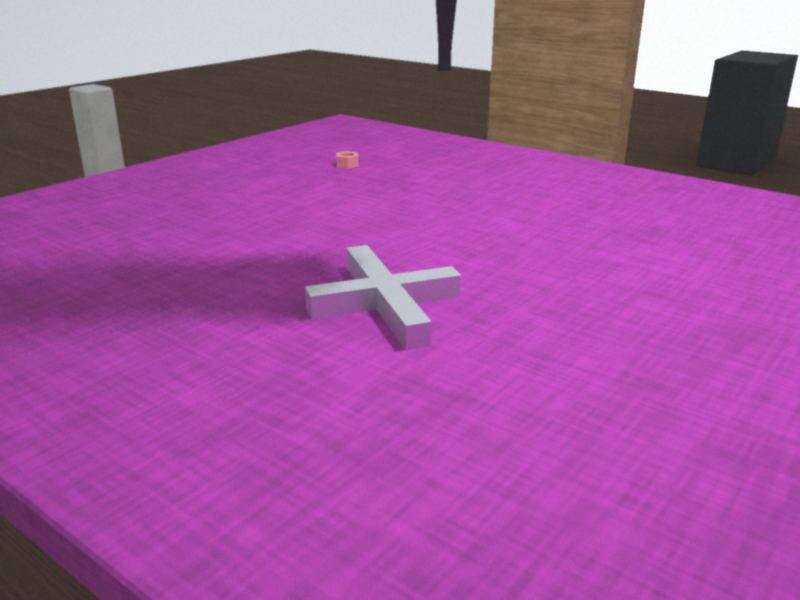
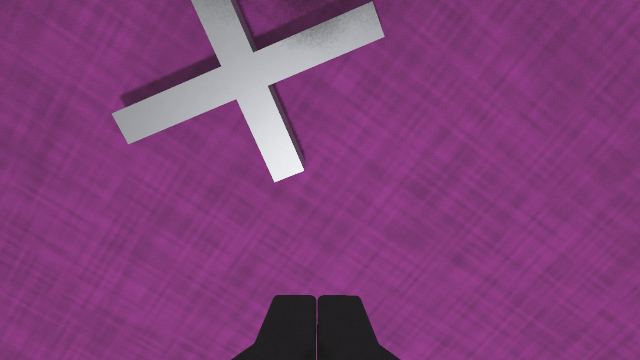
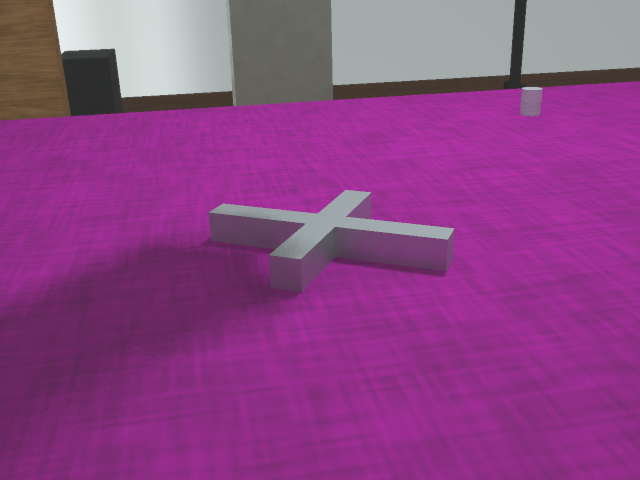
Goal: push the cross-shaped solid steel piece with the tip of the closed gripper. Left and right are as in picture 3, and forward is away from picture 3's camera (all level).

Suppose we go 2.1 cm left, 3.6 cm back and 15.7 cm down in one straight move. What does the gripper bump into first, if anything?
The cross-shaped solid steel piece
